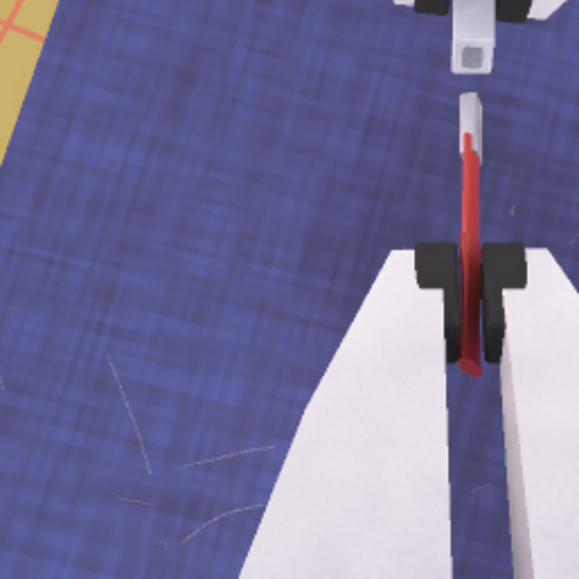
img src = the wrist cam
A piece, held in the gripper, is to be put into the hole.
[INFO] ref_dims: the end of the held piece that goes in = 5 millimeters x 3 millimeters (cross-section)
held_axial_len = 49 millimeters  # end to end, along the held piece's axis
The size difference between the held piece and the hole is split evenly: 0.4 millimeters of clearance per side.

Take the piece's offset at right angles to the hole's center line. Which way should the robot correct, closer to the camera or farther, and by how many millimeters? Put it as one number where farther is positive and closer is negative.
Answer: -3 mm

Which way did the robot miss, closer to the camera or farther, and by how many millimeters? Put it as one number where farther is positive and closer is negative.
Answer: +3 mm

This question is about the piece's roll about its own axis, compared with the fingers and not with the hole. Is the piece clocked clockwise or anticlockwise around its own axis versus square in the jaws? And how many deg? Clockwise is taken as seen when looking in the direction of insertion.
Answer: Unclear from this view: probably between 5.0 deg anticlockwise and 34.0 deg anticlockwise. I'd look again from closer, or from another side.

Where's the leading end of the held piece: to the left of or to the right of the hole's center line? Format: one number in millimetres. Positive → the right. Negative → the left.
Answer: 0

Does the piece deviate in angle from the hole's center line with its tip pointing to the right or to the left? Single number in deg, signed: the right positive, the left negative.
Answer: 0.0

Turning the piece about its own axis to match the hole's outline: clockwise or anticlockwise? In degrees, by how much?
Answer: Hard to tell from this view: probably between 39.0 deg clockwise and 10.0 deg clockwise. I'd look again from closer, or from another side.
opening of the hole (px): [472, 57]
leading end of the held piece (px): [471, 101]
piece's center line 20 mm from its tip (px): [470, 200]
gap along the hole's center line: 7 mm
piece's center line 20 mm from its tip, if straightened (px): [470, 200]
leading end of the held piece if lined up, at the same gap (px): [472, 91]
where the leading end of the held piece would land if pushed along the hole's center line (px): [471, 67]
